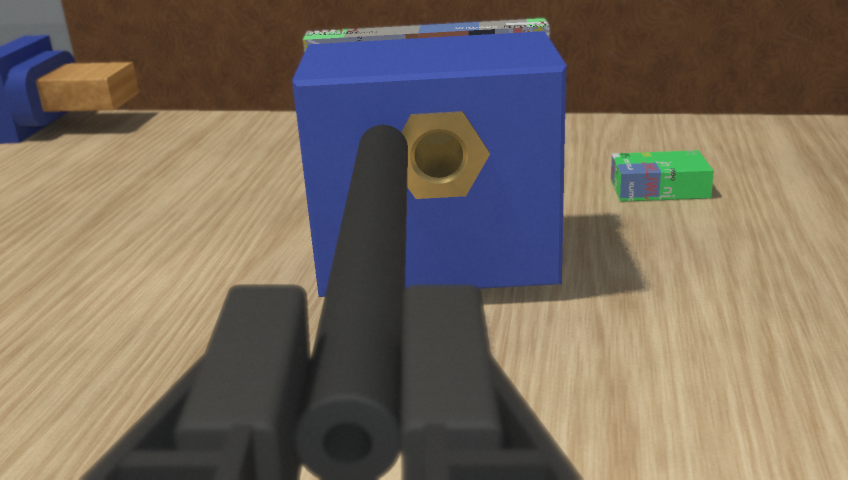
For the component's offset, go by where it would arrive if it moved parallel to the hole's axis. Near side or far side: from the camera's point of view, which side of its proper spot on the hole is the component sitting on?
Near side

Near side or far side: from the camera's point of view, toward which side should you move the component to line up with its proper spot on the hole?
Far side

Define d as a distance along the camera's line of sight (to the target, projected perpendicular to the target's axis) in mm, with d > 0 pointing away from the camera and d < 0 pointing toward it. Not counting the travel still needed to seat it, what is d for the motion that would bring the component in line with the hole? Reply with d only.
4.3

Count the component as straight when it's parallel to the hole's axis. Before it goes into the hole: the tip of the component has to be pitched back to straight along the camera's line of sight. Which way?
Toward the lens

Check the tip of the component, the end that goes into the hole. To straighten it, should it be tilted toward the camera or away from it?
Toward the camera

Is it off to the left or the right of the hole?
left

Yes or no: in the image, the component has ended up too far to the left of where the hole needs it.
Yes
